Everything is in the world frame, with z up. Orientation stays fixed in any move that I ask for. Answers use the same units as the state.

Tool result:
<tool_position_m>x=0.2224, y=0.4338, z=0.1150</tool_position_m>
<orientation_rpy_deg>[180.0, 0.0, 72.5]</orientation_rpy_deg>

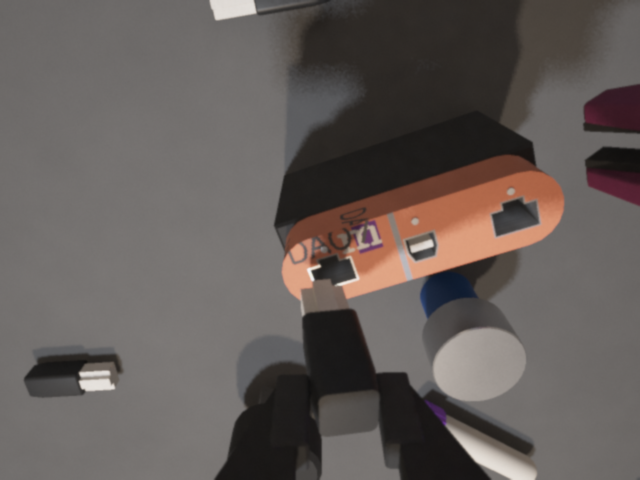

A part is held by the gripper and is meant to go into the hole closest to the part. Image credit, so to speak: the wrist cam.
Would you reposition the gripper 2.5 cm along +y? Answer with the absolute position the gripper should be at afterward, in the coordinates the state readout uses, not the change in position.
x=0.2224, y=0.4588, z=0.1150
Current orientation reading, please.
[180.0, 0.0, 72.5]
